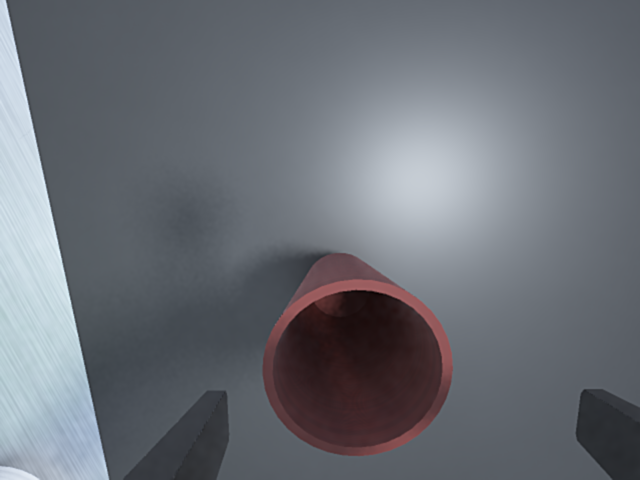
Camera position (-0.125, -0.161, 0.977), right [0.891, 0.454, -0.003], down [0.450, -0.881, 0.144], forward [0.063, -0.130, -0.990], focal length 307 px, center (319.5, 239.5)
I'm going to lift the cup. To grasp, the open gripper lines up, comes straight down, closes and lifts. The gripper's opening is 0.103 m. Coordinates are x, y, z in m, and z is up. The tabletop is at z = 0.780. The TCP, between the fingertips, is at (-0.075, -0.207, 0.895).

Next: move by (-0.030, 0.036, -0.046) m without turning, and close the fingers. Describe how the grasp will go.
It slips out as the fingers close.

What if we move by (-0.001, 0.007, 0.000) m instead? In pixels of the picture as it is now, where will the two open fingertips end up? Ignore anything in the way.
(235, 393) and (588, 392)

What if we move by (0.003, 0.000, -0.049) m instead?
(267, 341) and (494, 340)

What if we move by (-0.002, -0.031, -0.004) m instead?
(185, 479) and (506, 478)

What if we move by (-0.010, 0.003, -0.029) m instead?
(230, 343) and (498, 342)
